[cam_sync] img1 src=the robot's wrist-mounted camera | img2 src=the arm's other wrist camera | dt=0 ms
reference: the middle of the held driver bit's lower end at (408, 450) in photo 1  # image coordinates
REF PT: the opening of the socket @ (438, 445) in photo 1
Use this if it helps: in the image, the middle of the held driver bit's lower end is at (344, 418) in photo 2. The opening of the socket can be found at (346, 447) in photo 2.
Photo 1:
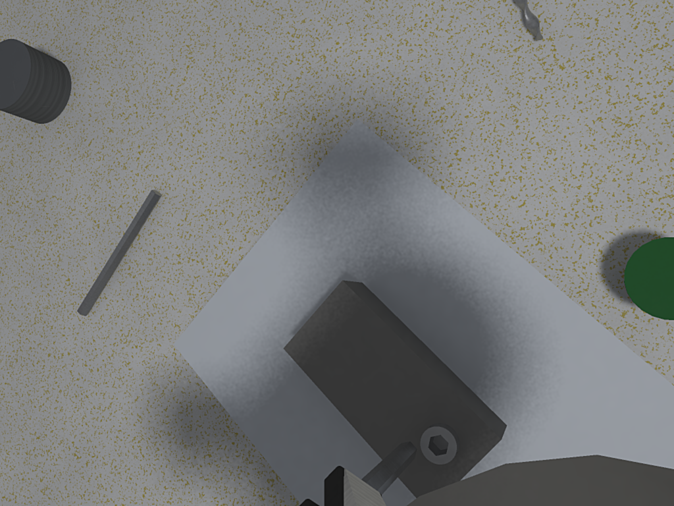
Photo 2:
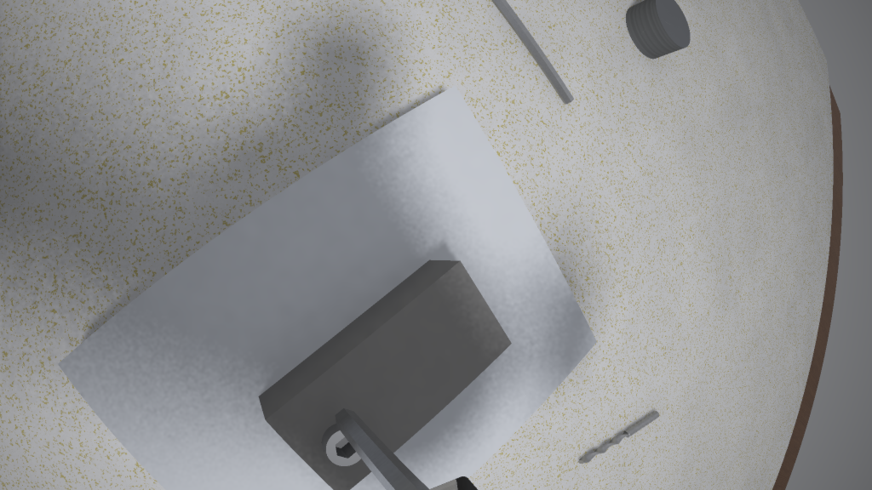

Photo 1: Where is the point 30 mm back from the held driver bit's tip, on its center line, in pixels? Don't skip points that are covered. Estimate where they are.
(378, 480)
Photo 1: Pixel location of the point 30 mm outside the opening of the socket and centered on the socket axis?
(414, 474)
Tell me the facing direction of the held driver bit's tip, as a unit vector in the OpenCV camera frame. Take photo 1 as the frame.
[0.36, 0.09, 0.93]
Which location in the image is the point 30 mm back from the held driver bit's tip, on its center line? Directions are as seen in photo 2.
(387, 467)
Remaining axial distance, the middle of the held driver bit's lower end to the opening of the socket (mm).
1 mm
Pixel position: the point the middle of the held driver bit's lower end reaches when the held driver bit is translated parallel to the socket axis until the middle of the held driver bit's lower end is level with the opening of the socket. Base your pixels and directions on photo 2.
(343, 416)
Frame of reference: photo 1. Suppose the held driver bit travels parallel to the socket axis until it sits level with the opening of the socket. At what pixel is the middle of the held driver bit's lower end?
(409, 449)
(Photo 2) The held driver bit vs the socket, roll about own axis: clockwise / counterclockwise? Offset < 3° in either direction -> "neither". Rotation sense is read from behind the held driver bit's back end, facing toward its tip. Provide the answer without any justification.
neither
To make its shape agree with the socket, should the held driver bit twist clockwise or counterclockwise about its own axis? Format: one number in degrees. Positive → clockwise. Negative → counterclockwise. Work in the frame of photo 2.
-0.3
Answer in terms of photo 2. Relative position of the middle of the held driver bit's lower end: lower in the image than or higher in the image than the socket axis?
Higher
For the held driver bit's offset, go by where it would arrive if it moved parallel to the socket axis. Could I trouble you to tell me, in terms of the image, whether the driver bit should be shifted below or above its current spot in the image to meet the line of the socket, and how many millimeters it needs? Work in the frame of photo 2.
Below, 9 mm
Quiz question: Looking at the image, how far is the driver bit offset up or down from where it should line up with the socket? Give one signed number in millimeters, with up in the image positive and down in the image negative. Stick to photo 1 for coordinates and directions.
-2 mm
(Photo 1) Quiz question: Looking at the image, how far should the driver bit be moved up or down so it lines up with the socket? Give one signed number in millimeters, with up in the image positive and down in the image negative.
+2 mm
